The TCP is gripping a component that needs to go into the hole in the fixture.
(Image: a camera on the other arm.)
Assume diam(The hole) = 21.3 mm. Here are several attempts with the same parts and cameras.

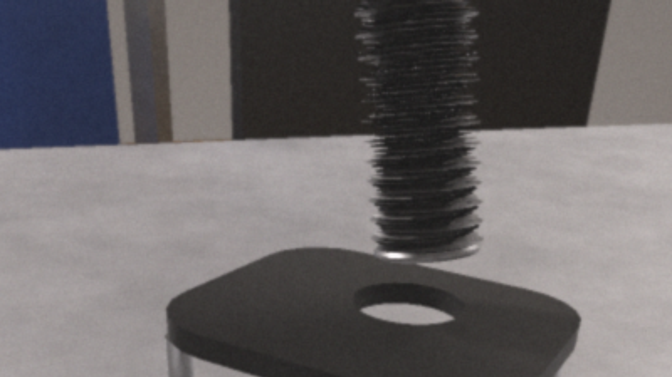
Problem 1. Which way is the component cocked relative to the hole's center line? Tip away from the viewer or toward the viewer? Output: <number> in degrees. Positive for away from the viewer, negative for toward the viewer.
-6
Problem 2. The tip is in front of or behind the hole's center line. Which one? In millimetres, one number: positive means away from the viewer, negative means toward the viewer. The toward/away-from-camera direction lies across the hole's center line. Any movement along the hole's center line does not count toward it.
-2.3
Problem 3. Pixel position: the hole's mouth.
[408, 302]
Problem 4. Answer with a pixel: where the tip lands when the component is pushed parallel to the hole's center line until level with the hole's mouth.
[421, 307]

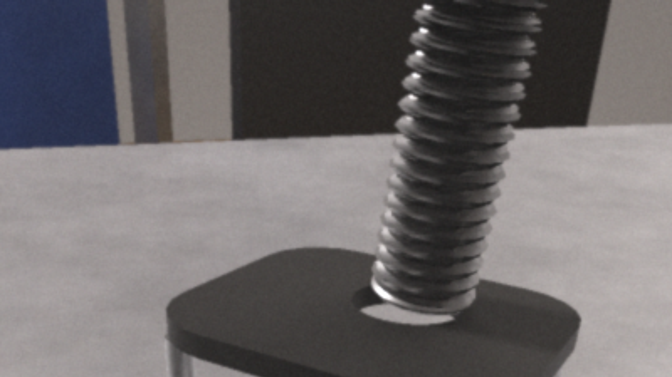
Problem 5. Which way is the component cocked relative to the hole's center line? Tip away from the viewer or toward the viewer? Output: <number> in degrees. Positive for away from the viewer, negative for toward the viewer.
4
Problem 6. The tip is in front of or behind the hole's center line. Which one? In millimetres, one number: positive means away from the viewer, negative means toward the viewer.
0.6
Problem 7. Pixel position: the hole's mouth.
[408, 302]
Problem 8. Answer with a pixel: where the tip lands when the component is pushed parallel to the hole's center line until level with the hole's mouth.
[420, 302]

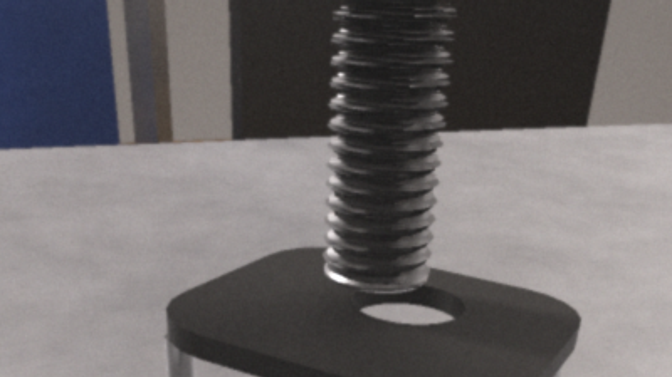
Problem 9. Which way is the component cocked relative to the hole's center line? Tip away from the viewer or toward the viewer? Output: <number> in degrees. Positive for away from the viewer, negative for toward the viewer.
0
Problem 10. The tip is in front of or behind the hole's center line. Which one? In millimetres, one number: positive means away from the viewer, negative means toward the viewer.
0.7
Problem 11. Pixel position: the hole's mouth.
[408, 302]
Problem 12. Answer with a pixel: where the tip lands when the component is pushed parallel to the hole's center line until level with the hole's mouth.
[374, 298]

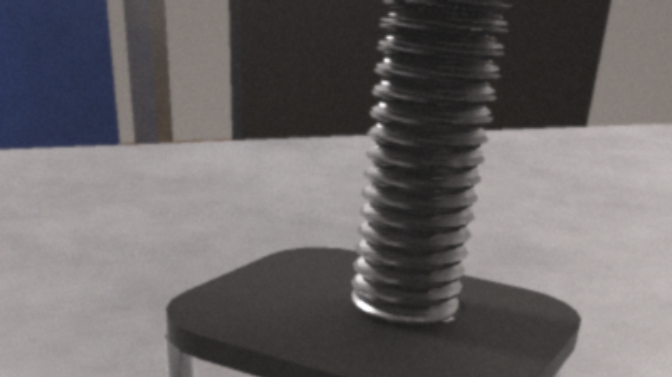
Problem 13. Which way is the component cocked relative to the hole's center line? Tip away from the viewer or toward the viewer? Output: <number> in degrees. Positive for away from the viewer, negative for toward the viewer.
1
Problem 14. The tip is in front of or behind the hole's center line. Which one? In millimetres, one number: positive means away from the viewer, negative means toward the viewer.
-3.5
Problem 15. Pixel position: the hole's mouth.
[408, 302]
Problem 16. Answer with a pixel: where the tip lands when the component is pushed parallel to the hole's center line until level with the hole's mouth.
[403, 308]

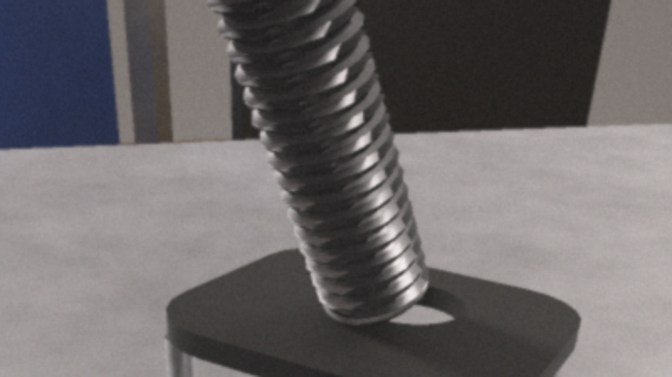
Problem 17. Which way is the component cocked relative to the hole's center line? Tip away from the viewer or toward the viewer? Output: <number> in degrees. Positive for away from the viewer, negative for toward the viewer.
17
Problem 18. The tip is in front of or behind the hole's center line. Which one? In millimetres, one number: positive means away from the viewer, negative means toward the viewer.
-7.0
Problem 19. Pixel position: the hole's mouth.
[408, 302]
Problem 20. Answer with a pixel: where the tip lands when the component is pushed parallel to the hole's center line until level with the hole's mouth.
[374, 313]
